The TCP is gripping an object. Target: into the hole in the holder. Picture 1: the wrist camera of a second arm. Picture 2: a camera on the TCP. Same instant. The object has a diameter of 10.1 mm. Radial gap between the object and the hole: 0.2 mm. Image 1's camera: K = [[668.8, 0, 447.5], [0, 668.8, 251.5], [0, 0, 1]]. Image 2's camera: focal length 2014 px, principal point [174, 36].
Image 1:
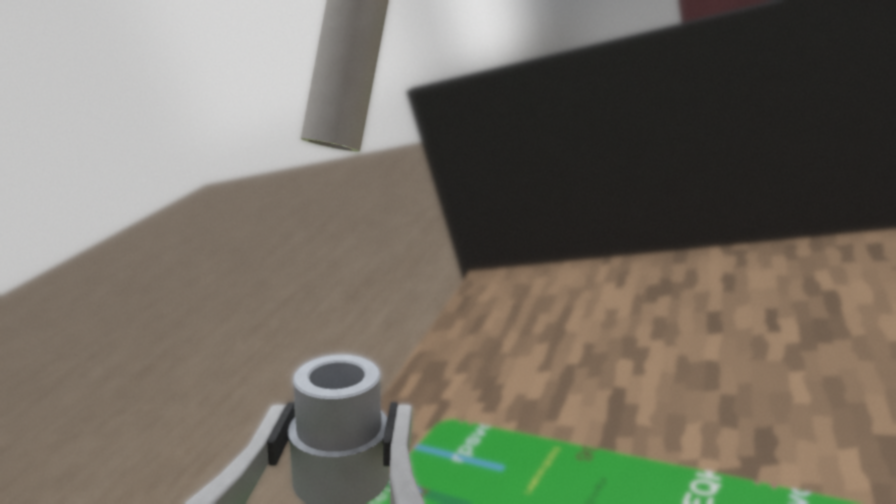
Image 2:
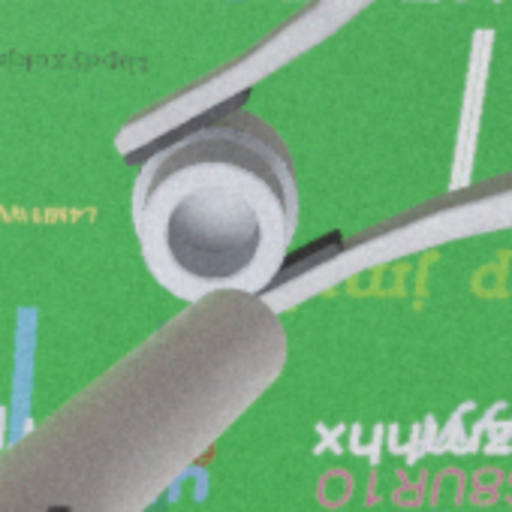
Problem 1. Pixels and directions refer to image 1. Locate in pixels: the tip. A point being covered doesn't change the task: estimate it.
[330, 145]
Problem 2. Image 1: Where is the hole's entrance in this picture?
[337, 373]
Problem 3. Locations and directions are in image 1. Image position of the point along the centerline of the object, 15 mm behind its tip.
[347, 56]
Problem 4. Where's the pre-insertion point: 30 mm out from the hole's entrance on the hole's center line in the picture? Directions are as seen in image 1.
[330, 225]
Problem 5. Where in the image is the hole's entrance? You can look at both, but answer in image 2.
[213, 235]
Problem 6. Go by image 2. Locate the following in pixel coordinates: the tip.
[233, 341]
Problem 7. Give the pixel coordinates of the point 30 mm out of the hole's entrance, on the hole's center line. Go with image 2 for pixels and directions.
[208, 319]
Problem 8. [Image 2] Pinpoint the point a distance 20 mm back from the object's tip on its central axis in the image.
[147, 417]
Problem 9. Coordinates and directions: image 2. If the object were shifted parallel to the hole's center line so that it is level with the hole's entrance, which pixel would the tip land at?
[236, 210]
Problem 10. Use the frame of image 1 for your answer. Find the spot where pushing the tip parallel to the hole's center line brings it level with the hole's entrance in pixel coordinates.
[339, 384]
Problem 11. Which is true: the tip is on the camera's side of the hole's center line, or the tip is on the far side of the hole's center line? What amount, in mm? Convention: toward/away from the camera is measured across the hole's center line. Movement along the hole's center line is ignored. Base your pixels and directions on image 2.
3.0 mm to the camera's side
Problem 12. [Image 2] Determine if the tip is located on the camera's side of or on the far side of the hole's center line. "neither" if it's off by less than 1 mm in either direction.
camera's side
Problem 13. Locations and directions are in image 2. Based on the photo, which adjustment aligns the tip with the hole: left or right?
left
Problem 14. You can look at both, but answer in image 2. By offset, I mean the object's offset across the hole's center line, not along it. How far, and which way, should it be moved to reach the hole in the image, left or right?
2.5 mm left
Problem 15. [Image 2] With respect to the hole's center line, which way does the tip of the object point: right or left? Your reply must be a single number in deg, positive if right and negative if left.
20
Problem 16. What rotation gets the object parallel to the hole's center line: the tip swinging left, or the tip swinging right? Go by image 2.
left
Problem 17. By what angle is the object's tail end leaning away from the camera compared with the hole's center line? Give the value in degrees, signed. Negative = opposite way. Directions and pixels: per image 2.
1
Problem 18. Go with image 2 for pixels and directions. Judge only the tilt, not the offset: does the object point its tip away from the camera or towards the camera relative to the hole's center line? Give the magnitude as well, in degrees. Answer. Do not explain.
1 degree towards
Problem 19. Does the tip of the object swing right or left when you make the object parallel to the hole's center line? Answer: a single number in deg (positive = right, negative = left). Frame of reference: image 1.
13
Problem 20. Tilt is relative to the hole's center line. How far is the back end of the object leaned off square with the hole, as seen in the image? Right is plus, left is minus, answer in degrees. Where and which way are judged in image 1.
13°
